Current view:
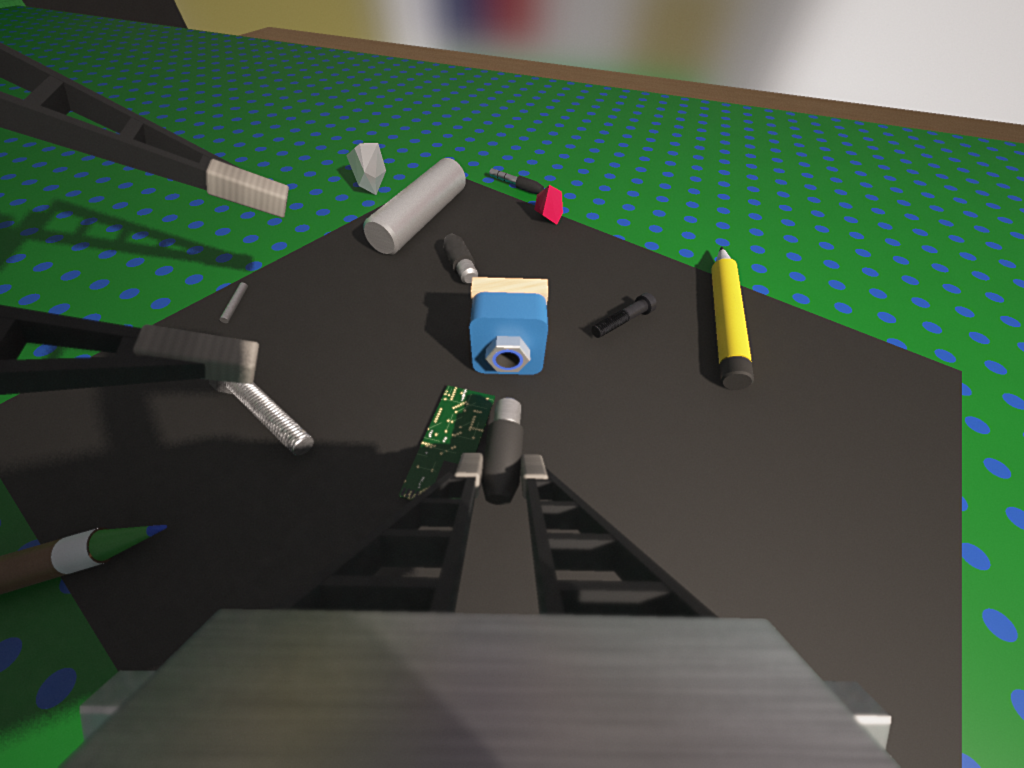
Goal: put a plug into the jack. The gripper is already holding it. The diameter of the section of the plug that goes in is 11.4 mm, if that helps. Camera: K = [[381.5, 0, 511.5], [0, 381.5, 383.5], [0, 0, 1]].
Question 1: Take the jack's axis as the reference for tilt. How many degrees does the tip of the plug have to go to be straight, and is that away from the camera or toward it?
2°, toward the camera
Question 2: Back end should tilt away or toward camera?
away
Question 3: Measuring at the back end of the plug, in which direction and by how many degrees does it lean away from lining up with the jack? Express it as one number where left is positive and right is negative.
+4°
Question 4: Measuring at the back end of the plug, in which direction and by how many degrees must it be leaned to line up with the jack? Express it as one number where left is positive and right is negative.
-4°
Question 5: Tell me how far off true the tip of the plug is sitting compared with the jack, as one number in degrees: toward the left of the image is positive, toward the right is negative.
-4°
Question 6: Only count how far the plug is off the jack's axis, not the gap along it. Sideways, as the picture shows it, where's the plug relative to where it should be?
Too far right
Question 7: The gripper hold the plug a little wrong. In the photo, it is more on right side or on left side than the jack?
Right side
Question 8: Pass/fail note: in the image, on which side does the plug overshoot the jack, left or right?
Right
